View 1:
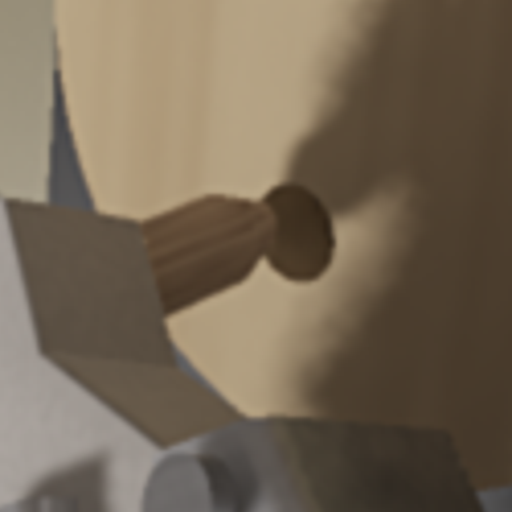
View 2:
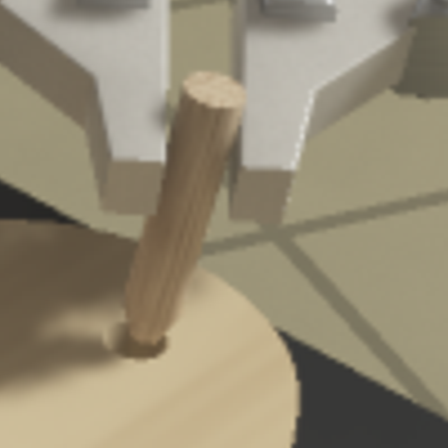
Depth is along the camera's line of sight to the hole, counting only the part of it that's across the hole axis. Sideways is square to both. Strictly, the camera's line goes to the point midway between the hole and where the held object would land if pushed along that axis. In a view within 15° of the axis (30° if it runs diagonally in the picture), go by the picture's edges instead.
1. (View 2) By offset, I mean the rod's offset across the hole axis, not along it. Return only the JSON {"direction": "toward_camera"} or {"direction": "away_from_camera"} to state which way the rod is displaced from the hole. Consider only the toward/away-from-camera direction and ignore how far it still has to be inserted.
{"direction": "toward_camera"}

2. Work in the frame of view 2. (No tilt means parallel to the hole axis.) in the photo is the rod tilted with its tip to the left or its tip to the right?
left

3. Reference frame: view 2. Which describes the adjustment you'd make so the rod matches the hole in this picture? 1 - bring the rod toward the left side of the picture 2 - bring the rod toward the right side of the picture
1

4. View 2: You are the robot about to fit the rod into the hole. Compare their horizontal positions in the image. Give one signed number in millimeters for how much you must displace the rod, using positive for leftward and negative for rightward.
+0.7 mm
